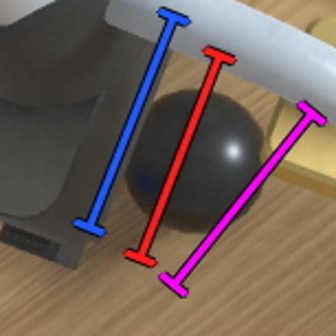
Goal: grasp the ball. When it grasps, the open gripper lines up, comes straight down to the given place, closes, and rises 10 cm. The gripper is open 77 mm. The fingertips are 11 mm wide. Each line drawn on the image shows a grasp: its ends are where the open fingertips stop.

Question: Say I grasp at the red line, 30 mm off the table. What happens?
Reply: It's held firmly, and lifts cleanly.
